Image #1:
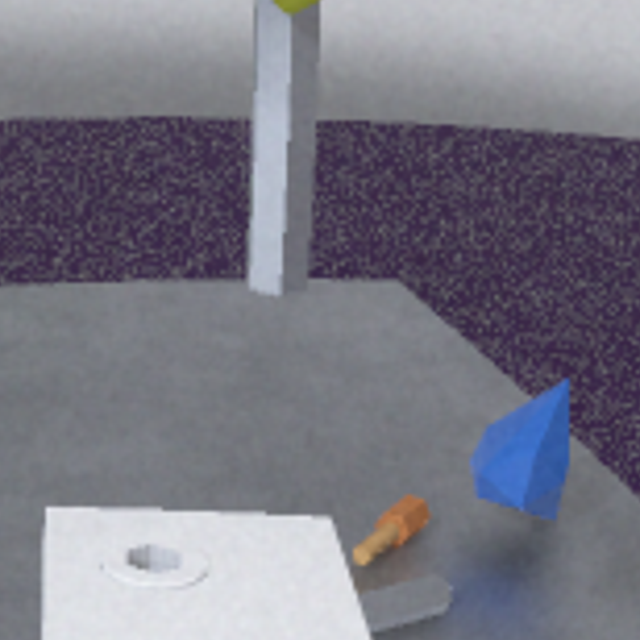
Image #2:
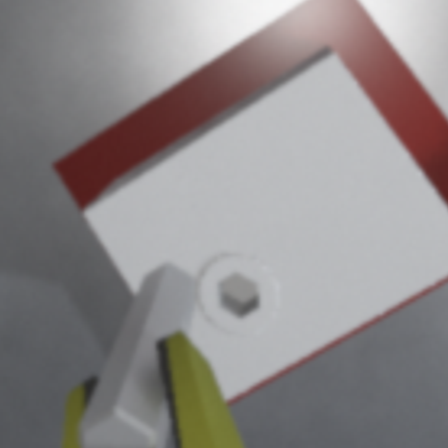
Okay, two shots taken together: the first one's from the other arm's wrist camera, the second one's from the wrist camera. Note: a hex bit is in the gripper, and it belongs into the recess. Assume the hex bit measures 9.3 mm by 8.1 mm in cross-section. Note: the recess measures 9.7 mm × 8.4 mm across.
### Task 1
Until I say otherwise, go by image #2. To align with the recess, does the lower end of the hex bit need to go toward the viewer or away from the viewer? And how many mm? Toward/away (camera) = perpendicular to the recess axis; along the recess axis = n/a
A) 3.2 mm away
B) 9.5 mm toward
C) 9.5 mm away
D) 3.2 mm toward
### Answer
C
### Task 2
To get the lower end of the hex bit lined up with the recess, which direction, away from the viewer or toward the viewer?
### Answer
away
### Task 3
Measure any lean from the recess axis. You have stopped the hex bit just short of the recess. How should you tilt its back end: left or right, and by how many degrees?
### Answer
Left, 2°
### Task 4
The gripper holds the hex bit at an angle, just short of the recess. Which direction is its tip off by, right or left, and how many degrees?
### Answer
Left, 2 degrees
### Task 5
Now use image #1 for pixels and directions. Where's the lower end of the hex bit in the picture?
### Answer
(276,287)
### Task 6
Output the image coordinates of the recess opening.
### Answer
(154,558)
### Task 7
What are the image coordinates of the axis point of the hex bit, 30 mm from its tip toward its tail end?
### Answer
(285,78)
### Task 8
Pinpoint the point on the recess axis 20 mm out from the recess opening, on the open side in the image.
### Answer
(161,437)
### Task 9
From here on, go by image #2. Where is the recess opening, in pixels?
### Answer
(238,295)
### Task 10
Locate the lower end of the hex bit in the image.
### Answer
(170,288)
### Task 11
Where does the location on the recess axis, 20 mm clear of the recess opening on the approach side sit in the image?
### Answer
(231,326)
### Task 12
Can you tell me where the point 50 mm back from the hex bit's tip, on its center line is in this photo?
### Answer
(131,408)
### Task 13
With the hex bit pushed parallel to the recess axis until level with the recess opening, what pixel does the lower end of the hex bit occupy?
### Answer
(196,230)
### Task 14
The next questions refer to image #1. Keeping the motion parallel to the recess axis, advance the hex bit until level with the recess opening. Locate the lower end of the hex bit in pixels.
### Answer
(253,563)
